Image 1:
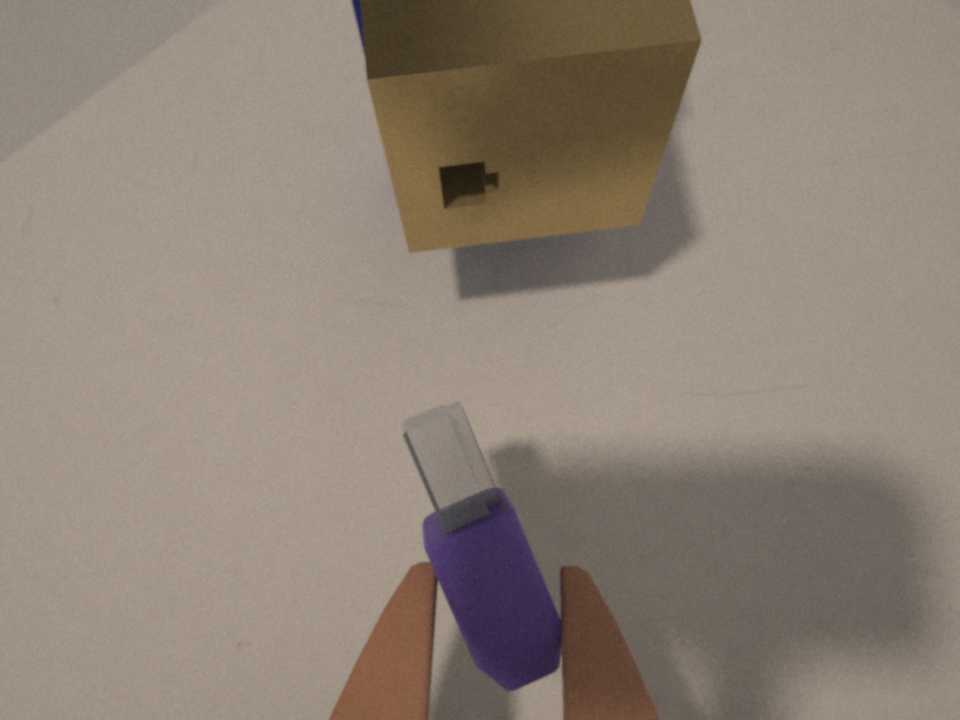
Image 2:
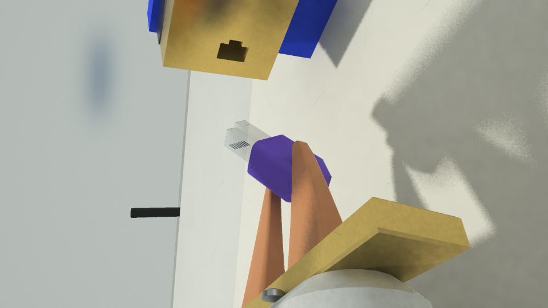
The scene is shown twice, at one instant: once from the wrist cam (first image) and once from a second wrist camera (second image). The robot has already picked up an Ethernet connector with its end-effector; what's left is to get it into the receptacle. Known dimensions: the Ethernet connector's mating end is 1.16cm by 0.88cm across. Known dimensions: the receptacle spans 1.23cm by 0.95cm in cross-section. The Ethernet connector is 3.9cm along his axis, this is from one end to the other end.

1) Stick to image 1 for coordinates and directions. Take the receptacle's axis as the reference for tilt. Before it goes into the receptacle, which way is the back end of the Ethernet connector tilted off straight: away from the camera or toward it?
The back end is tilted 26° away from the camera.
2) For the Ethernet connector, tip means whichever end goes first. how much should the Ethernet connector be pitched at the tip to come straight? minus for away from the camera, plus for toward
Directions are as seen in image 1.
-26°
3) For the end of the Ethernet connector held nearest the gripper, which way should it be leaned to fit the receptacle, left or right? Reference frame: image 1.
left
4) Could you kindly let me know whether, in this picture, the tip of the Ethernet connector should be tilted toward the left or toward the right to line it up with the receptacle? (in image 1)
The tip should be tilted toward the right.
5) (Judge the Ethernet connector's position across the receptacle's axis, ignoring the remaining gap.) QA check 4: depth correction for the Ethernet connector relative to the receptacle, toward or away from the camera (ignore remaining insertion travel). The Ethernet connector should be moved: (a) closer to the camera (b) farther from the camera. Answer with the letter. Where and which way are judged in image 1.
b
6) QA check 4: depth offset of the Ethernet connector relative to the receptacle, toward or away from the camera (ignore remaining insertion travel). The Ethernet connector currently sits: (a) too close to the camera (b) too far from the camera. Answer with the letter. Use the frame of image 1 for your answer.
a
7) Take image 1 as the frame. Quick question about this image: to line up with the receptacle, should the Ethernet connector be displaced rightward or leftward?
It should be displaced rightward.
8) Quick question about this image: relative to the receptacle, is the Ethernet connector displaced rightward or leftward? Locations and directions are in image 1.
It's displaced leftward.
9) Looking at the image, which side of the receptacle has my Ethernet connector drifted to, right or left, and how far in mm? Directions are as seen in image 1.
Left, 10.0 mm
